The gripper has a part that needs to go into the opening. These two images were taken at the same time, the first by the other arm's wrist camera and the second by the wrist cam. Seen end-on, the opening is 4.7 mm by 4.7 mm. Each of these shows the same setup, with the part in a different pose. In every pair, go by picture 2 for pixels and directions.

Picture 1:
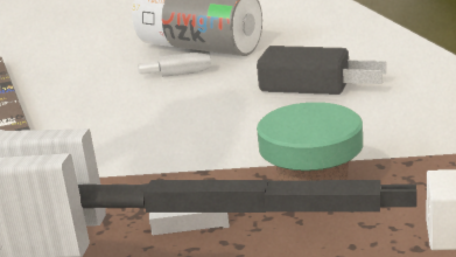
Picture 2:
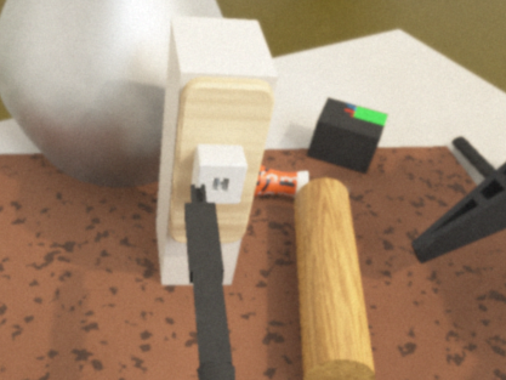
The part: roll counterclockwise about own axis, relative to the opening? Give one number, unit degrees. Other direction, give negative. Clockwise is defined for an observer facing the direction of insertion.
5
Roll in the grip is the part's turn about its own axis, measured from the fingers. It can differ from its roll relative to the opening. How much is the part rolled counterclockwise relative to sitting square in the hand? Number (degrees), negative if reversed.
0
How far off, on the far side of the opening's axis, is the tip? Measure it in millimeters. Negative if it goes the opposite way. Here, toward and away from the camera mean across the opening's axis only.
-1.9
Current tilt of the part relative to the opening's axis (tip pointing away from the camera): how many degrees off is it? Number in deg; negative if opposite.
1
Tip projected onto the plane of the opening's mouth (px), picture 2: (196, 184)

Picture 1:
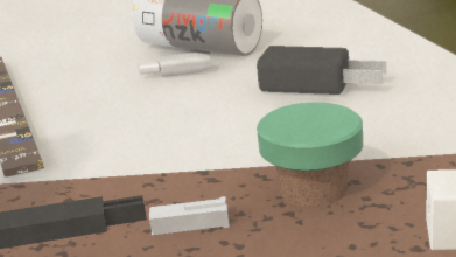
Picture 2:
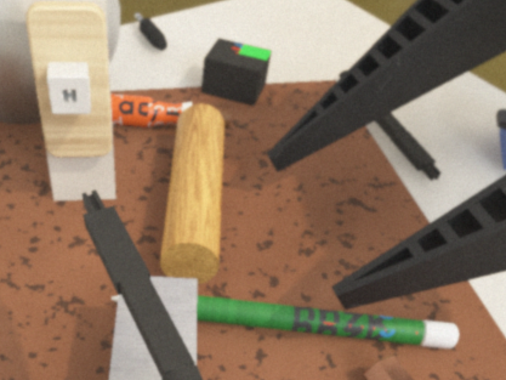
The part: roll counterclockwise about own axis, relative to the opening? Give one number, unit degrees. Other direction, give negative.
3
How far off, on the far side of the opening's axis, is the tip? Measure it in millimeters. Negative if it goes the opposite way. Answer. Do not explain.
-6.8
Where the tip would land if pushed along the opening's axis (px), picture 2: (86, 78)

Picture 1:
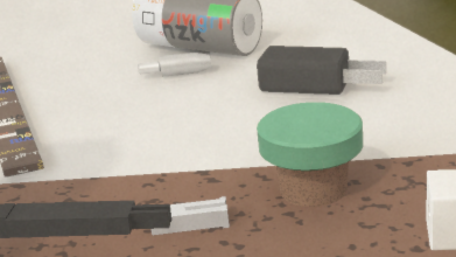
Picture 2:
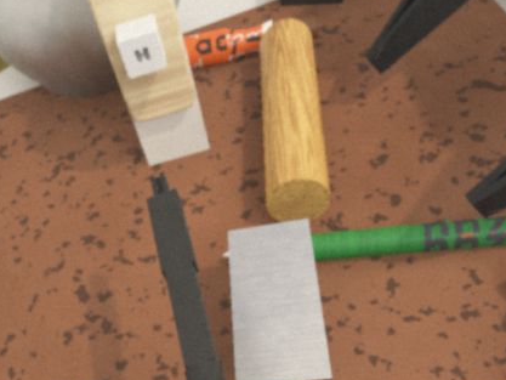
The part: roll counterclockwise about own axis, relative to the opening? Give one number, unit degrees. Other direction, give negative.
3
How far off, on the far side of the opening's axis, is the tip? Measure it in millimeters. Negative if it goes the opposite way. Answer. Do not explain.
0.5
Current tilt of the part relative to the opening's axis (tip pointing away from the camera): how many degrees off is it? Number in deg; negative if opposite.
2
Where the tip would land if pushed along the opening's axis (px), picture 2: (139, 57)

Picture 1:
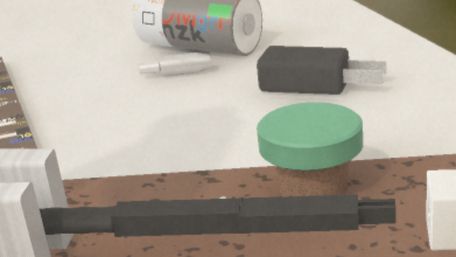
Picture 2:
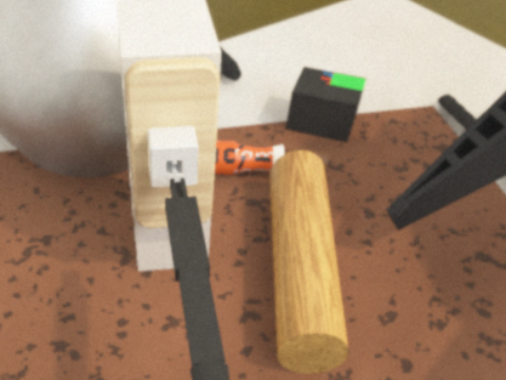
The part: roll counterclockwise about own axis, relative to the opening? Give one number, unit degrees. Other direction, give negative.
0
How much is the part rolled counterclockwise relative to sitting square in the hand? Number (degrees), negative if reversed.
0
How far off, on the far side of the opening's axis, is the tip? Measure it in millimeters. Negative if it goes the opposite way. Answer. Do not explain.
0.0
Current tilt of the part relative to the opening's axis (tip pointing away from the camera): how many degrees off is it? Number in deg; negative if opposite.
0
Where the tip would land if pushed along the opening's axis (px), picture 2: (174, 167)

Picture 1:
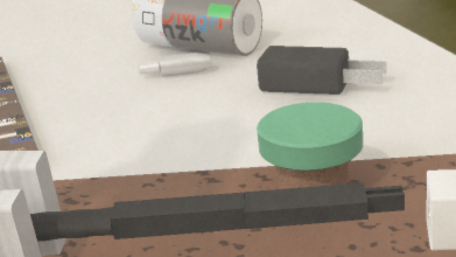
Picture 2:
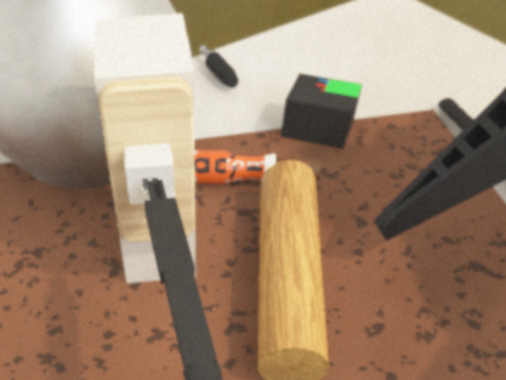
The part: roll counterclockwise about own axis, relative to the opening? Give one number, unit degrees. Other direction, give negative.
-2
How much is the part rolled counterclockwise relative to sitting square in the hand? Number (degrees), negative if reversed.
0
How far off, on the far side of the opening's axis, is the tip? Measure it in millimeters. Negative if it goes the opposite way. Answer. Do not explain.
-4.1
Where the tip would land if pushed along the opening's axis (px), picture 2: (153, 173)
